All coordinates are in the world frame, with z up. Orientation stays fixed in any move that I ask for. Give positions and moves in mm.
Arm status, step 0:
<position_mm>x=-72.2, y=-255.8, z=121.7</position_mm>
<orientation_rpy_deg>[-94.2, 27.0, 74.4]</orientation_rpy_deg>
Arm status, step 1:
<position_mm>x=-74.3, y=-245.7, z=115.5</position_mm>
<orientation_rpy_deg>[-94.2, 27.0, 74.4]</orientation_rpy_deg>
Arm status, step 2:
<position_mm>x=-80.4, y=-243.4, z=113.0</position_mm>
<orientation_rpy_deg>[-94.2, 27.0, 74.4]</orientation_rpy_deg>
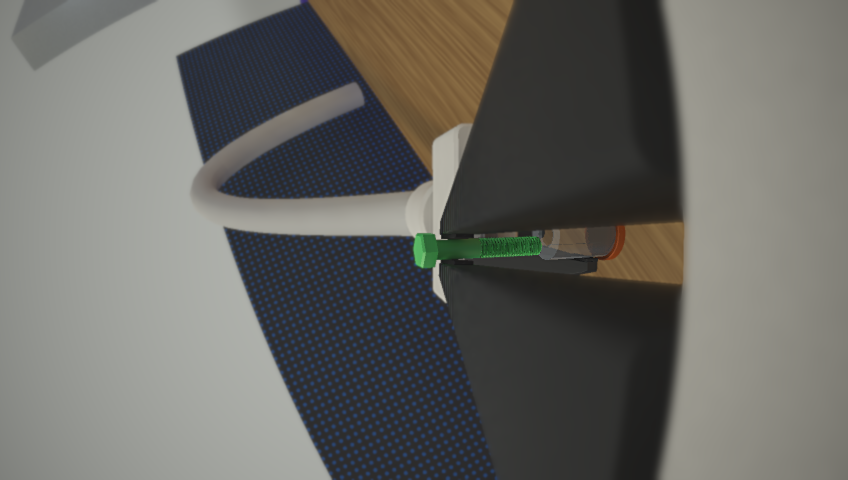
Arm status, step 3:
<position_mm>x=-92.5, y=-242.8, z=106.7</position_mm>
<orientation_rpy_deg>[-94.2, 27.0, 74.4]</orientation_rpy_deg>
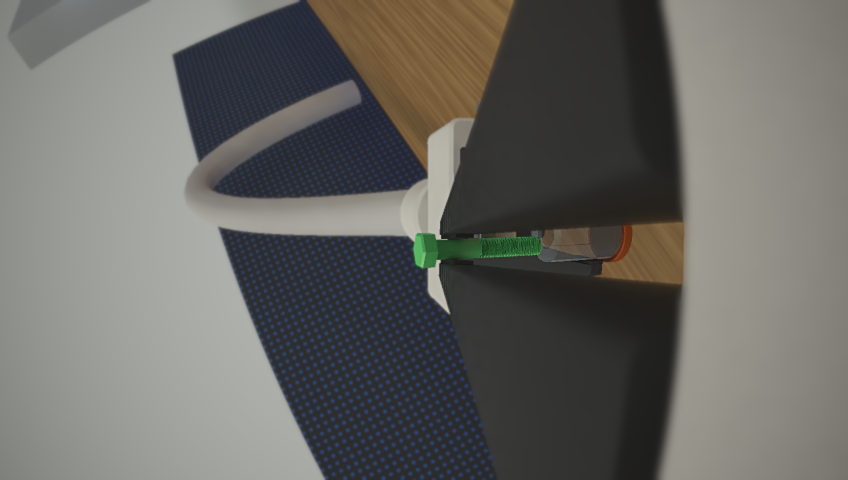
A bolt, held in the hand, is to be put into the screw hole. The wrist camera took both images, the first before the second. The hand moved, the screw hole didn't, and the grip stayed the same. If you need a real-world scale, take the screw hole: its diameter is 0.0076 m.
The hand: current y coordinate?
-242.8 mm
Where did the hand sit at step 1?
x=-74.3, y=-245.7, z=115.5
